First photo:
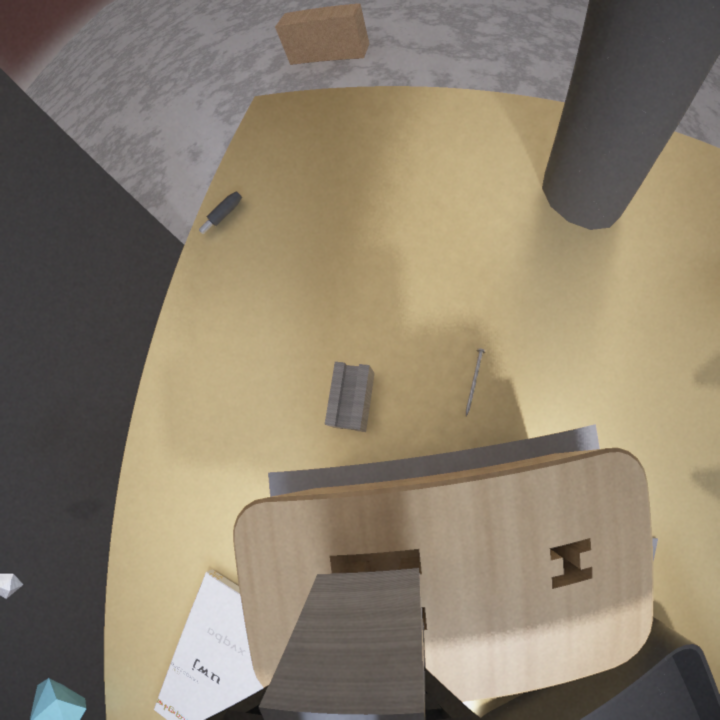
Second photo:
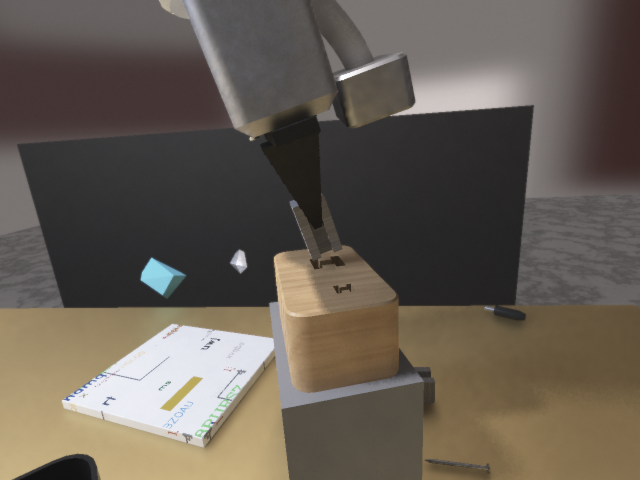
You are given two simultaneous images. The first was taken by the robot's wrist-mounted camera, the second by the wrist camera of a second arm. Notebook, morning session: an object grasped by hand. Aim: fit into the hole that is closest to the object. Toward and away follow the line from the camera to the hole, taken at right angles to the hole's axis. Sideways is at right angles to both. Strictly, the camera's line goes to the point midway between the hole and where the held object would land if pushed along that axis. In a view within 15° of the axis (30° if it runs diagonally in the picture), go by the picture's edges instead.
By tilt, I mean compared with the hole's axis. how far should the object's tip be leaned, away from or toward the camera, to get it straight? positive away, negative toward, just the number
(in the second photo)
-5°
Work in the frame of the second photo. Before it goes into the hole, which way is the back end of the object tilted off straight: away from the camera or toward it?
The back end is tilted 5° toward the camera.
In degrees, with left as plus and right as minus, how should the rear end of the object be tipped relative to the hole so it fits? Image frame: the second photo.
-15°
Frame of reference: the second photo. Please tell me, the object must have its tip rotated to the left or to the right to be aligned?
To the left.
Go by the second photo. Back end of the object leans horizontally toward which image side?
Left
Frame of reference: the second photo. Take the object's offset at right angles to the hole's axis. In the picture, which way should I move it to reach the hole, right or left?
right
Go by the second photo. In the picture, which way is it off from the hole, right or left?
left
